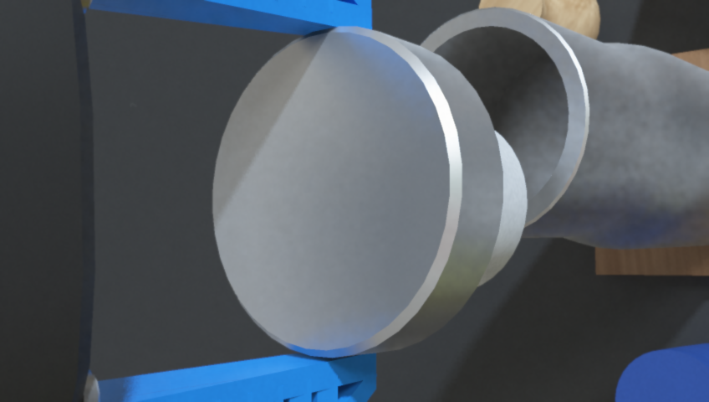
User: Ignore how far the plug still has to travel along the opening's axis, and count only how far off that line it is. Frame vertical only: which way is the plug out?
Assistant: Toward the bottom
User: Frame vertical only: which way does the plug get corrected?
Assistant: Toward the top
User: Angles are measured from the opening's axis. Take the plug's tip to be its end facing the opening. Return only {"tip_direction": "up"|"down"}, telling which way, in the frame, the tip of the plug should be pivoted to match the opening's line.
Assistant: {"tip_direction": "up"}
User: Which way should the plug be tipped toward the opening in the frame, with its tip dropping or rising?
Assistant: rising
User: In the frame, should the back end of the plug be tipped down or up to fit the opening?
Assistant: down
